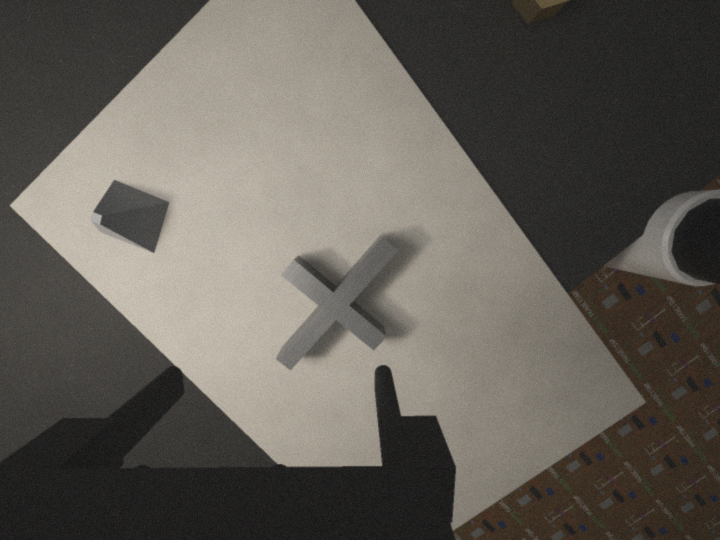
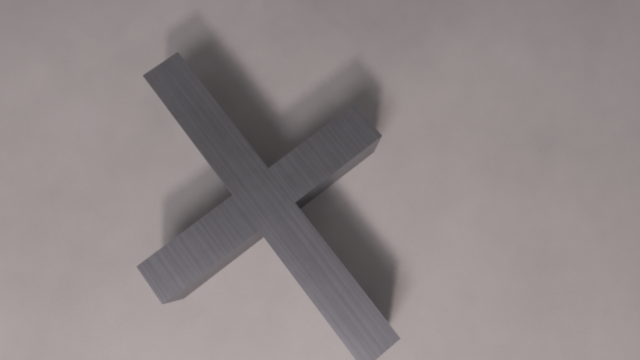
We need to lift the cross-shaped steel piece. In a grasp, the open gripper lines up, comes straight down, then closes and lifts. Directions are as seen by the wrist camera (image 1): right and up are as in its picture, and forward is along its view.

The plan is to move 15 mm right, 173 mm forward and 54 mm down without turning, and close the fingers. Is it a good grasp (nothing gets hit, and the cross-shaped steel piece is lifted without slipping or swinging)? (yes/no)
no

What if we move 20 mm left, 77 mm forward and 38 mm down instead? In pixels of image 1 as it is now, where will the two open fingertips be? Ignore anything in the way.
(218, 395) and (342, 394)

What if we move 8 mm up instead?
(183, 364) and (374, 363)

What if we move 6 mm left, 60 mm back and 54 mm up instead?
(32, 264) and (363, 263)

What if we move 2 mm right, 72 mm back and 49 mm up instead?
(8, 282) and (398, 281)

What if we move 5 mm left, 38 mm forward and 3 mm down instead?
(213, 362) and (363, 361)

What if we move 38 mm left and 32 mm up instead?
(102, 312) and (293, 311)

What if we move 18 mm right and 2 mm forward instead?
(224, 380) and (413, 379)

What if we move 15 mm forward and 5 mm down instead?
(201, 379) and (373, 379)
